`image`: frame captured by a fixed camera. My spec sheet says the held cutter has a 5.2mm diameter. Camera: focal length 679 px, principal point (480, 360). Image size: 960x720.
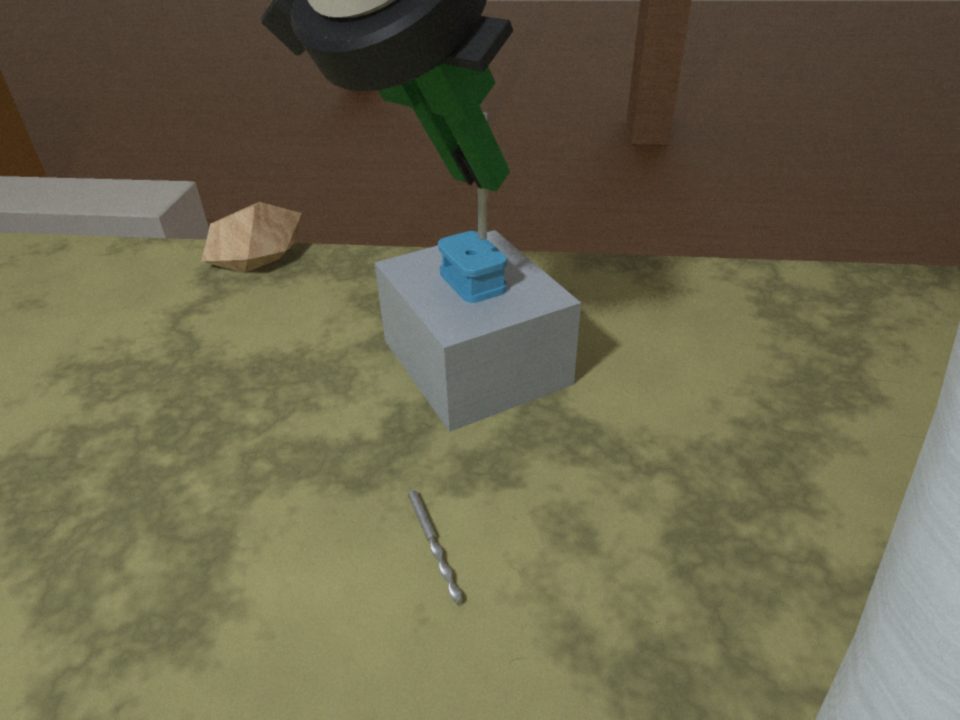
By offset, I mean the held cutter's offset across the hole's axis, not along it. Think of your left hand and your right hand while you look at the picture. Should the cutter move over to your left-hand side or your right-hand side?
It should move over to the left-hand side.
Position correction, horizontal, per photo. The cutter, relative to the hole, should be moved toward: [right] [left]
Left
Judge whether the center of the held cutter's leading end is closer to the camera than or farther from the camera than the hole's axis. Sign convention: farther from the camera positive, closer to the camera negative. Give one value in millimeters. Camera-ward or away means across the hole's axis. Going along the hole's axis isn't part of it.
-7.5
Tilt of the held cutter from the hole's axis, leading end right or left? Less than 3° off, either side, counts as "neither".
neither
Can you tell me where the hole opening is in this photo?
(471, 252)
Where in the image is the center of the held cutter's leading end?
(482, 237)
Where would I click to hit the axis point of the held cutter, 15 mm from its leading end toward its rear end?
(482, 214)
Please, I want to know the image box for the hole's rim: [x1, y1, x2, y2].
[465, 249, 476, 254]
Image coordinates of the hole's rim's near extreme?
(471, 254)
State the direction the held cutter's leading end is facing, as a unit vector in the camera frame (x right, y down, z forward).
[0.00, 0.77, 0.64]
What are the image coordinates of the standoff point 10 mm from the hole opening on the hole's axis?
(470, 237)
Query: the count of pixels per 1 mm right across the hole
1.7
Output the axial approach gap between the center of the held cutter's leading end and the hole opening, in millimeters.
13.3
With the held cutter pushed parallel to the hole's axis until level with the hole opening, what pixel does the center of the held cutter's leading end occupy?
(482, 258)
